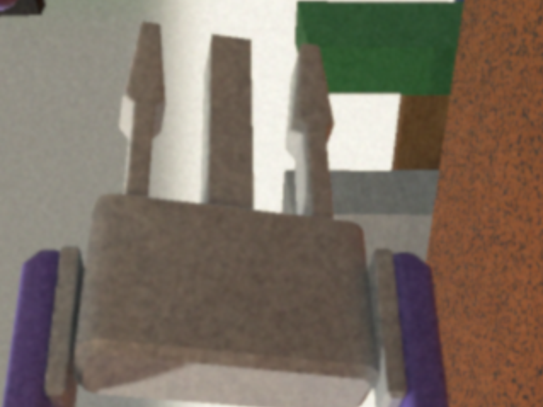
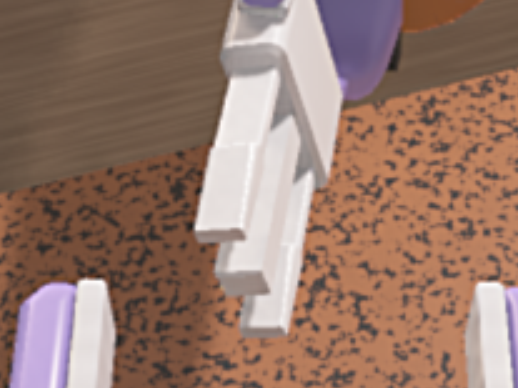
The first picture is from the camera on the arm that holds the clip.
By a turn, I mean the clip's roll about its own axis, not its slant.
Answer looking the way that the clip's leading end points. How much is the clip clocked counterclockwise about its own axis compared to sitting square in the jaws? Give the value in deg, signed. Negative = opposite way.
-10
